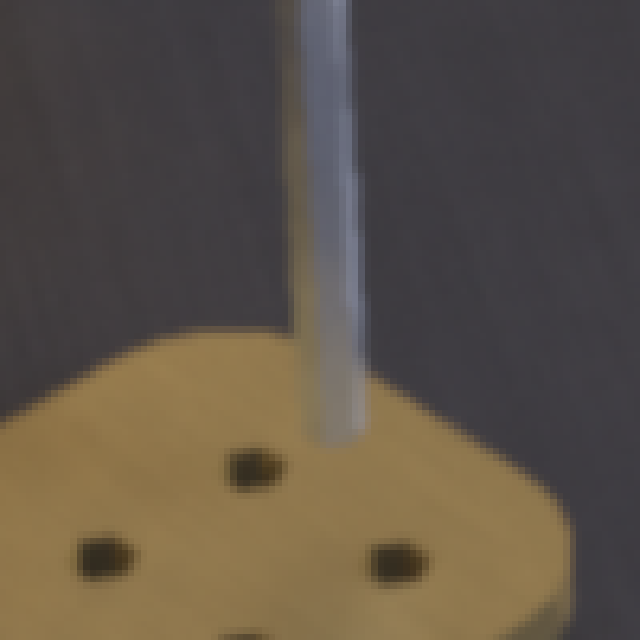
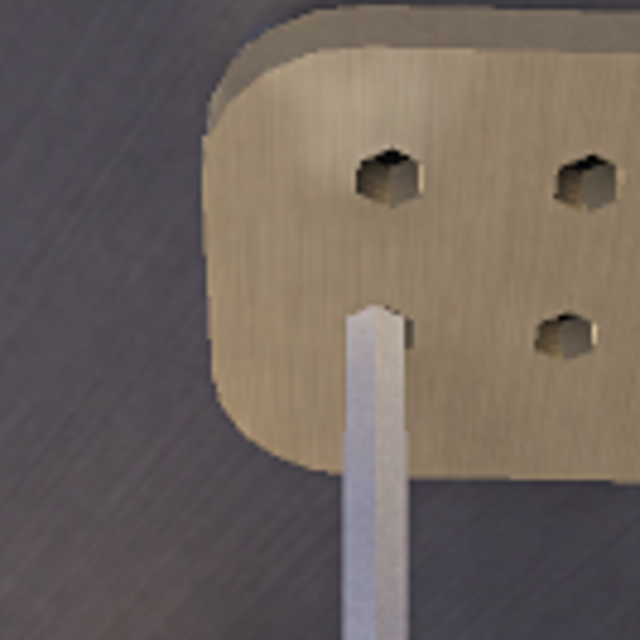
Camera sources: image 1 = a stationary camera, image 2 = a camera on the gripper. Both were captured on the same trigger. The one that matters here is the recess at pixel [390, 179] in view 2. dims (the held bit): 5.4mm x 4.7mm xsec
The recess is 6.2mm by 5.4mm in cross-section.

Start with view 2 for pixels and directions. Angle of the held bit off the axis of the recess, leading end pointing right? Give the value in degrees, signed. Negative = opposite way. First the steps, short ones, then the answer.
Leading end at (375, 326)
20 mm back along its center line: (375, 518)
If it were straight, that would be at (373, 513)
The difference has a component of 1.5 px right
At about 13.11 px/mm, that's 1.5 / 13.11 = 0.1 mm
Its back end leans asin(0.1 / 20) = 0° that way
Answer: 0

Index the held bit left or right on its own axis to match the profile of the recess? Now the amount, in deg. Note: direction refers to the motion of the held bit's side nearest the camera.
right, 2 degrees

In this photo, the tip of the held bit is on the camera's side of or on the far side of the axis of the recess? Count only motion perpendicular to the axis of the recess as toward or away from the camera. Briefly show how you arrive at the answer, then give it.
View 2: leading end at (375, 326), recess at (390, 179)
View 1: leading end at (333, 430), recess at (394, 563)
Let g be the gap along the axis, d the offset away from view 2's camera, and s the offset to the right in view 2
s ≈ -1.1 mm
In view 2 it looks 11.6 mm out along the axis: 0.64 g + 0.77 d = 11.6
In view 1 it looks -4.7 mm across the axis (right is positive): -0.7 d - 0.72 s = -4.7
Solving: g = 8.7 mm, d = 7.8 mm
Answer: far side
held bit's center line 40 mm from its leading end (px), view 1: (311, 19)
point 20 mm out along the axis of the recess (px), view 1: (391, 367)
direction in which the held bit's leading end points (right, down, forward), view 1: [0.00, 0.84, 0.55]
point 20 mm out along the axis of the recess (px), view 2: (389, 356)
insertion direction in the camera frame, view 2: [0.01, -0.82, 0.57]
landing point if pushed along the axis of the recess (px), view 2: (375, 254)
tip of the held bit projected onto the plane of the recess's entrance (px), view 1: (335, 514)
